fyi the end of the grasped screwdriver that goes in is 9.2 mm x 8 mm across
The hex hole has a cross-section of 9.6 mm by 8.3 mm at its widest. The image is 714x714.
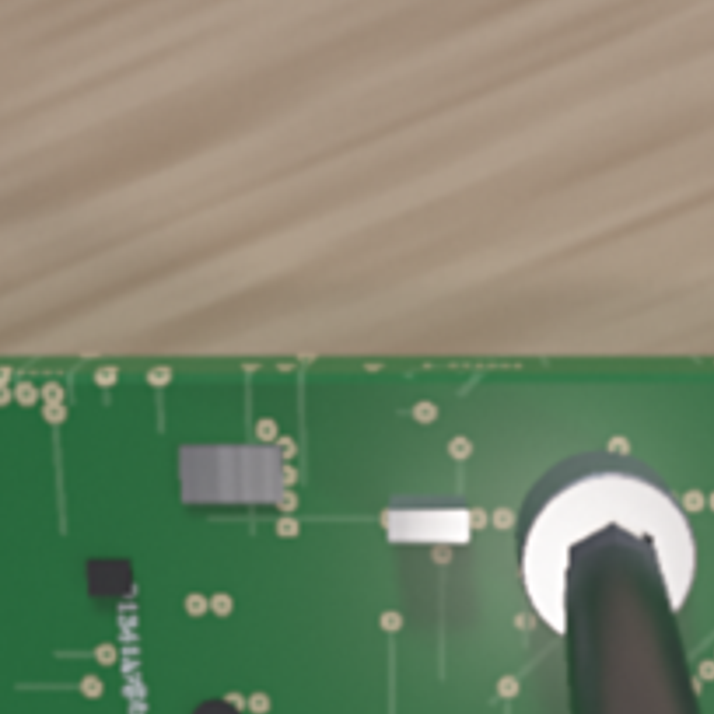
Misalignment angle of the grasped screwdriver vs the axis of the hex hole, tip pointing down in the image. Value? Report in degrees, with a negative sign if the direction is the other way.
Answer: -1
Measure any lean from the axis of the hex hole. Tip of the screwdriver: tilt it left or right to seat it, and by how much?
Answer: Left by 3°
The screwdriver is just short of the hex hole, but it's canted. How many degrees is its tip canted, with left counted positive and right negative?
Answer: -3°
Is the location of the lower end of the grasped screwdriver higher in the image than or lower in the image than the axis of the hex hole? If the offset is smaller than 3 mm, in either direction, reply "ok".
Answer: ok
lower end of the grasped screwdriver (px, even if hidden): [610, 569]
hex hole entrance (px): [609, 563]
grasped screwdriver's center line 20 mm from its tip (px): [620, 628]
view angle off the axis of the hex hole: 14°
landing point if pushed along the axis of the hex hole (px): [608, 563]
